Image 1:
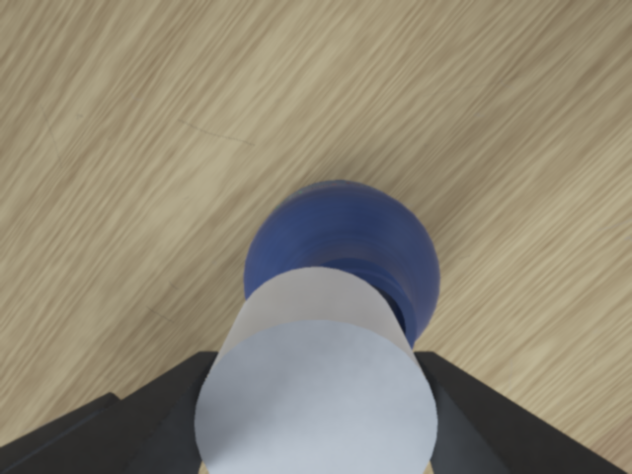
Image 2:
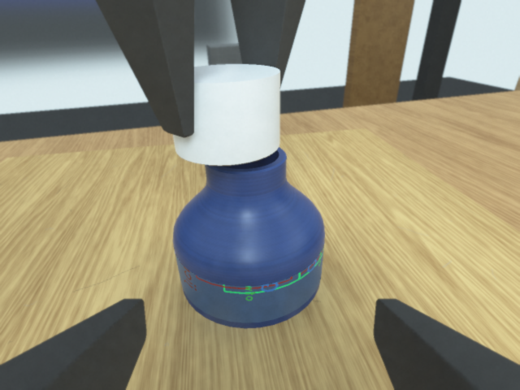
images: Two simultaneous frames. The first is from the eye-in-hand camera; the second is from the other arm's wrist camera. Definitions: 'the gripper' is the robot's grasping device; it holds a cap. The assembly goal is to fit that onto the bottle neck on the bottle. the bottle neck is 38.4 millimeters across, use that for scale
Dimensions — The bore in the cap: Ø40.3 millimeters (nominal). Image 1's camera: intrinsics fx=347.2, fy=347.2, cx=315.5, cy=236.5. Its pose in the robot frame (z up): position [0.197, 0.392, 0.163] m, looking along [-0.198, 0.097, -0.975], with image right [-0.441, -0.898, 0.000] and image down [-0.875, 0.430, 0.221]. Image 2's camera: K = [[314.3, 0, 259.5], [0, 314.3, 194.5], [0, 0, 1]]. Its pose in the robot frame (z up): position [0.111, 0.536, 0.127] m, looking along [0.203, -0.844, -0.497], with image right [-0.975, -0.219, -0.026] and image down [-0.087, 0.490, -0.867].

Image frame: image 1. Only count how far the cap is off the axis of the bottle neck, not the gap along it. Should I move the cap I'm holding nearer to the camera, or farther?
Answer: I should move it farther.

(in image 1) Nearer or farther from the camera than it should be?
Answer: nearer

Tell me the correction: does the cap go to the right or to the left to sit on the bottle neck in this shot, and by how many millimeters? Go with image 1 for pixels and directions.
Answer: To the right, 10 millimeters

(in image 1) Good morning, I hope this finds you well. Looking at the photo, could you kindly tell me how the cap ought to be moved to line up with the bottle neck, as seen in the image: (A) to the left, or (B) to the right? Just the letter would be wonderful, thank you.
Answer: B
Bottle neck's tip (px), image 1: [351, 332]
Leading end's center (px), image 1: [315, 346]
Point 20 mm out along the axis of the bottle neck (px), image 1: [359, 375]
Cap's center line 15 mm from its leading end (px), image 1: [315, 382]
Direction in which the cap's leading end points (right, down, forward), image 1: [0.00, -0.22, 0.98]
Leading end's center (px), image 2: [228, 144]
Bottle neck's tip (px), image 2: [245, 154]
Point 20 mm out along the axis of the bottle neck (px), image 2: [243, 111]
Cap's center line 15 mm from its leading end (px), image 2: [225, 109]
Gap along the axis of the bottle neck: 8 mm
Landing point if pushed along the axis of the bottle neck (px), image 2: [229, 161]
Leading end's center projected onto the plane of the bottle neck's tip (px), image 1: [315, 331]
